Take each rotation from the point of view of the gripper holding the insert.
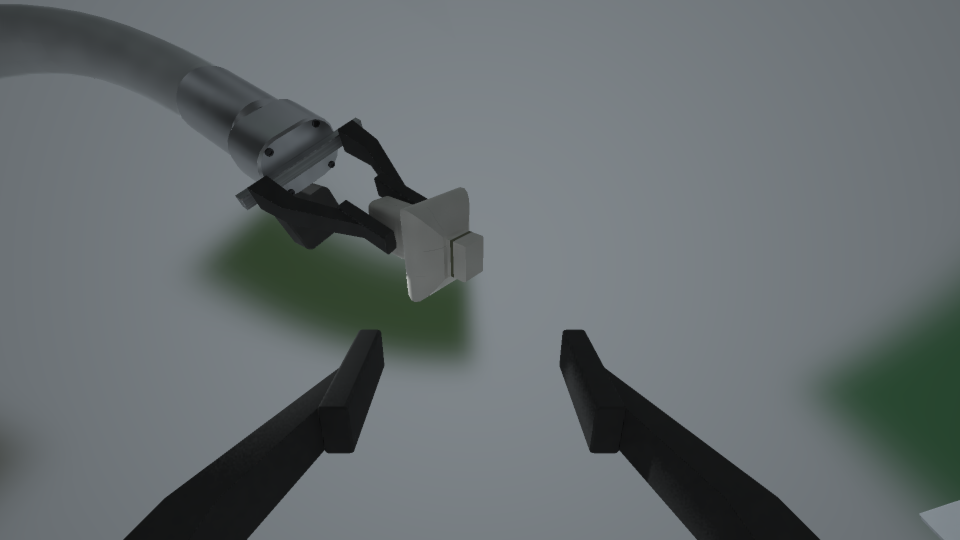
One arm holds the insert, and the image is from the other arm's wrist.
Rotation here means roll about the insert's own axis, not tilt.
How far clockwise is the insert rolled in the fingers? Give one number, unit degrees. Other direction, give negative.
-20
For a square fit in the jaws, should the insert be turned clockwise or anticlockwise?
Clockwise
